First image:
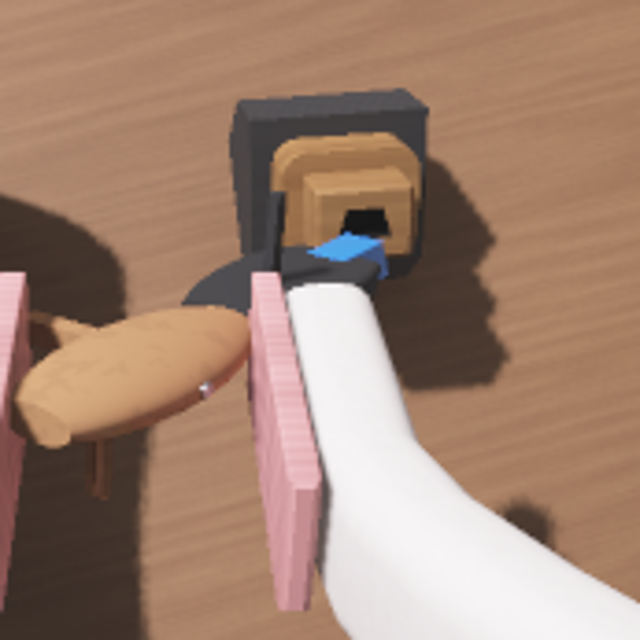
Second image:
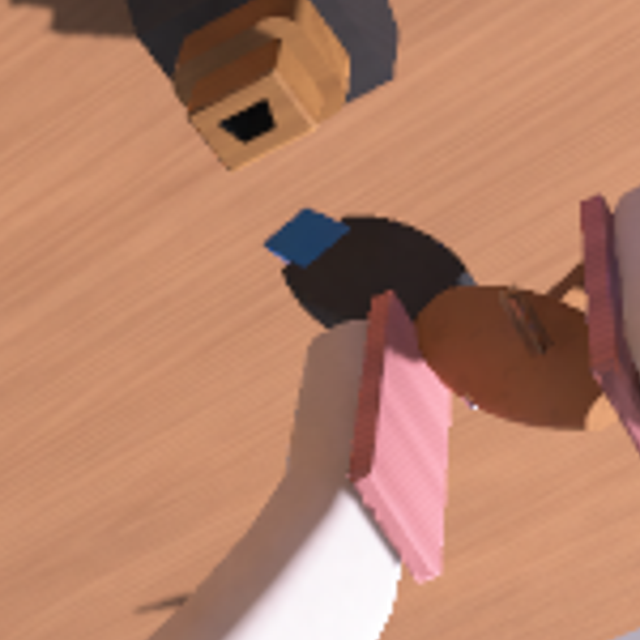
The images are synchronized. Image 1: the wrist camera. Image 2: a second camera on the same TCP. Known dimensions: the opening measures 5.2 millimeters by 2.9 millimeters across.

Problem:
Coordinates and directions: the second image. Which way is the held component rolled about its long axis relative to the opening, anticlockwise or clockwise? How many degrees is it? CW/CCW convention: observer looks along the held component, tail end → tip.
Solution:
clockwise, 5 degrees
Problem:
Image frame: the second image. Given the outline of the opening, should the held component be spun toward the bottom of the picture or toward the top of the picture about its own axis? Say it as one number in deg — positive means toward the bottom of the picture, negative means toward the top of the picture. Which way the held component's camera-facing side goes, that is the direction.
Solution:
5
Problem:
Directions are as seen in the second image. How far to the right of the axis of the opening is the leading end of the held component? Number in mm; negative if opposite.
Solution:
5.0
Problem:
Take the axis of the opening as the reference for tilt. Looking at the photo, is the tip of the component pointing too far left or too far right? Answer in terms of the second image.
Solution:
It's pointing too far left.
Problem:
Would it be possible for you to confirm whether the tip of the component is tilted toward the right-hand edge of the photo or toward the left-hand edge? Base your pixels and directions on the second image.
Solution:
It is tilted toward the left-hand edge.
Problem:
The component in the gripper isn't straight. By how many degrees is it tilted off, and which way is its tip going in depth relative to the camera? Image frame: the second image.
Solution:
25°, tip away from the camera
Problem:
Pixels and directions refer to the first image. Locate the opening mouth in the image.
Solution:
(364, 224)
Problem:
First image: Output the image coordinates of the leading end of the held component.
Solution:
(363, 252)
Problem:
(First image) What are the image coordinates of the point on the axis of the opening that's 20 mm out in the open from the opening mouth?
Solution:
(425, 303)
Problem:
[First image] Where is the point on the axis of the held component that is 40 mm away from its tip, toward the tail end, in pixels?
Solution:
(46, 417)
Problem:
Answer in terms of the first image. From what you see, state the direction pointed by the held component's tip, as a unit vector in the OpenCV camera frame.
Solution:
[0.56, -0.31, 0.77]
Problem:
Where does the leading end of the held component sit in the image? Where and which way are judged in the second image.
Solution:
(290, 237)
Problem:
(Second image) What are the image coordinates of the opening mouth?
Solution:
(251, 123)
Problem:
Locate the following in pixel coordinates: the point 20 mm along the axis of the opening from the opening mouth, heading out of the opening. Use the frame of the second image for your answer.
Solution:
(220, 260)
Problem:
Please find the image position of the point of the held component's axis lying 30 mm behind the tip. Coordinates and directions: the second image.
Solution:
(511, 349)
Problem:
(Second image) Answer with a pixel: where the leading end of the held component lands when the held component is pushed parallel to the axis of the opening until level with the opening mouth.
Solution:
(309, 130)
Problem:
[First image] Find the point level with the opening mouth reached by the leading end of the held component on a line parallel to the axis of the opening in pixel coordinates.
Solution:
(322, 194)
